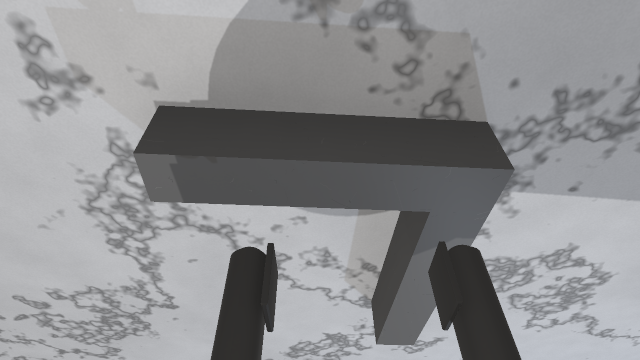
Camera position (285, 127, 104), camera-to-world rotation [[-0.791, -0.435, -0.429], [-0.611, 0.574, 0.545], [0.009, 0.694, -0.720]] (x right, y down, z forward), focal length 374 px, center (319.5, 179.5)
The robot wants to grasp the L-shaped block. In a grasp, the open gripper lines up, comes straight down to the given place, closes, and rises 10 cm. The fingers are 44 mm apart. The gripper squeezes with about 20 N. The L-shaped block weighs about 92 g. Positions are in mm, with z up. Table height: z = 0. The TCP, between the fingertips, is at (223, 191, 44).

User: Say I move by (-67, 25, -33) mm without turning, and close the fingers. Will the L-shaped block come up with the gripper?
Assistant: Yes

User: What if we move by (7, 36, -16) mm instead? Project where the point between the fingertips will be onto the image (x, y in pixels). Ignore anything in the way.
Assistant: (267, 260)

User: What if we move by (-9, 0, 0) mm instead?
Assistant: (378, 268)
